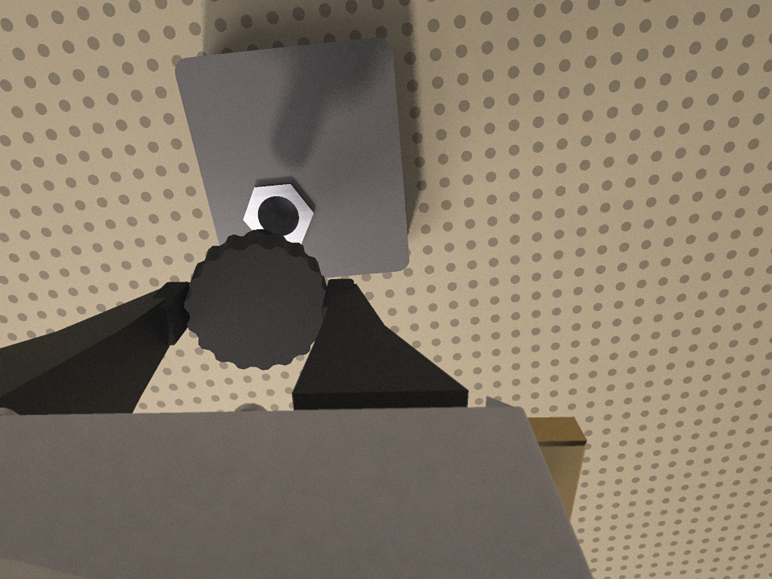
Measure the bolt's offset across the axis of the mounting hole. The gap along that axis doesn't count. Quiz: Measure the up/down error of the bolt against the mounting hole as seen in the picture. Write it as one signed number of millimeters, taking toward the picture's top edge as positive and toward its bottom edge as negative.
-3.6 mm

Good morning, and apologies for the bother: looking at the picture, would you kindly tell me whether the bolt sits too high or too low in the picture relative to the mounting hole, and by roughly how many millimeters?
Too low, by 3.6 mm

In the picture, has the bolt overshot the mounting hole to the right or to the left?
It has overshot to the left.

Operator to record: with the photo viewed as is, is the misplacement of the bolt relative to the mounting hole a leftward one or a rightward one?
Leftward

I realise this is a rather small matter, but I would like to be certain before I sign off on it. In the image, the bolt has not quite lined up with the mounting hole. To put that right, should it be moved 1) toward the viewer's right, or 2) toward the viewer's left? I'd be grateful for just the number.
1

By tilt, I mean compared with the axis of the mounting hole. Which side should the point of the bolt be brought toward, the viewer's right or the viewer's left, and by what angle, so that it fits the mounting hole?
The viewer's right, 13°

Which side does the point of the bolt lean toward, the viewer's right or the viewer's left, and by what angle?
The viewer's left, 13°

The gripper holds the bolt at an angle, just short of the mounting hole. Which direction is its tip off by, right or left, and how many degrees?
Left, 13 degrees
